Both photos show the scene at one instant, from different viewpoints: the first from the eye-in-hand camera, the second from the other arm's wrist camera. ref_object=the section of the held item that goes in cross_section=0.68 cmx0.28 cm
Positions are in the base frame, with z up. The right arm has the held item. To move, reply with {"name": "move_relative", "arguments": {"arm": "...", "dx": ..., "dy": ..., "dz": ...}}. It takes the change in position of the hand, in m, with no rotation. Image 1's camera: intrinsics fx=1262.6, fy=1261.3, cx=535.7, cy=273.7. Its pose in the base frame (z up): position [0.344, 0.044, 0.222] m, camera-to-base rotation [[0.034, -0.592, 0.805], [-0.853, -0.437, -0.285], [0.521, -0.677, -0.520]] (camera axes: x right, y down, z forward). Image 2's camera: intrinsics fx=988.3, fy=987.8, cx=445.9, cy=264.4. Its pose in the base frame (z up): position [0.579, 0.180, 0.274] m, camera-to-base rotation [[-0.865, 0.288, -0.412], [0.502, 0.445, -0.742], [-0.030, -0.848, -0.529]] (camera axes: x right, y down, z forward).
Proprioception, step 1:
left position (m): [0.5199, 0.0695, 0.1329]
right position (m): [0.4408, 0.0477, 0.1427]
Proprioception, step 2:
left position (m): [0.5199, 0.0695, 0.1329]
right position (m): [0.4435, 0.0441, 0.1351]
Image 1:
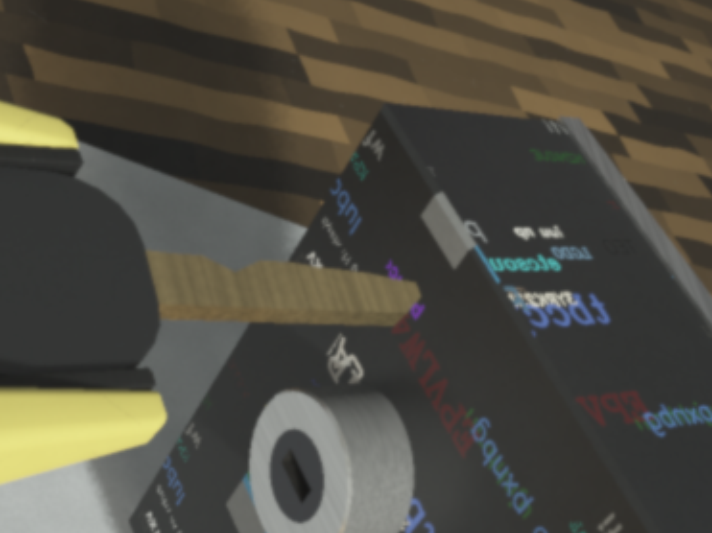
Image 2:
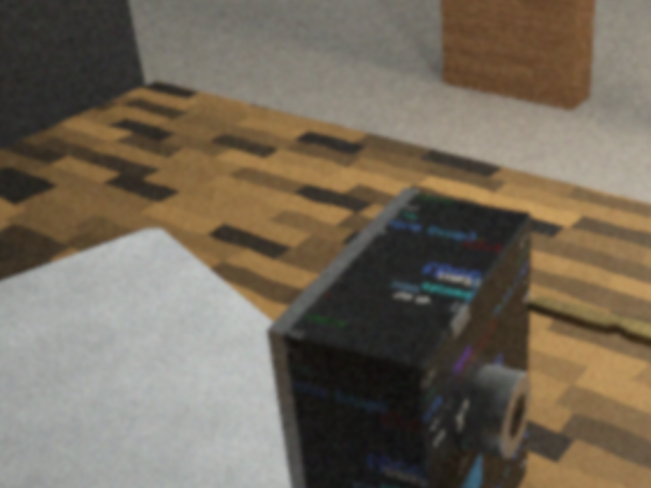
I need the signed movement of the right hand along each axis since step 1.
[0.0027, -0.0036, -0.0076]
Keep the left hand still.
{"name": "move_relative", "arguments": {"arm": "left", "dx": 0.0000, "dy": 0.0000, "dz": 0.0000}}
